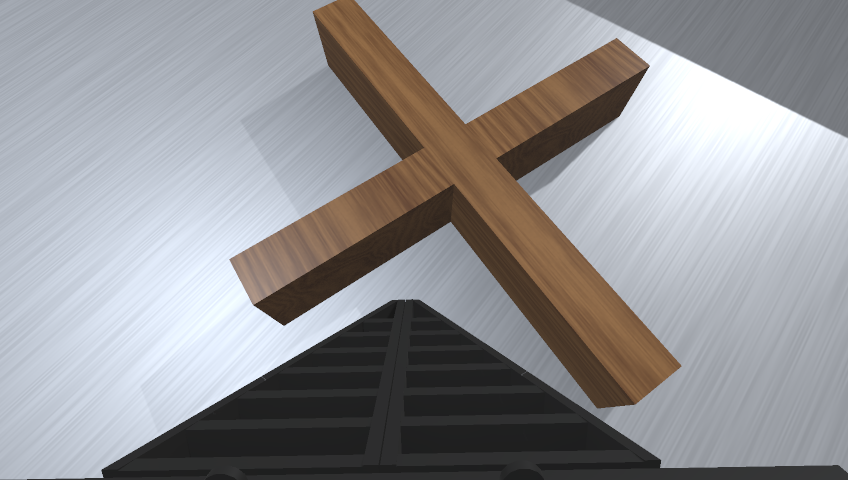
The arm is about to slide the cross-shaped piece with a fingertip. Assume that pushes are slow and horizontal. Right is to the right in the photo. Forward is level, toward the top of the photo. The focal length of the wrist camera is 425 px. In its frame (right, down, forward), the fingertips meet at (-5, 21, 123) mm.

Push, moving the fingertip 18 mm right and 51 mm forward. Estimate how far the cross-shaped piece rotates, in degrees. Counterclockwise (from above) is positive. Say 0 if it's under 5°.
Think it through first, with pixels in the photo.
The push goes from (406, 313) to (463, 162).
In the photo, it goes mostly up.
The center of mass is at (457, 175).
The push's line passes through the center of mass.
Pushing up, through the center of mass, slides it with almost no turn.
Answer: 0

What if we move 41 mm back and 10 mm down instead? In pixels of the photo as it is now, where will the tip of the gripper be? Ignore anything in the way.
(405, 468)
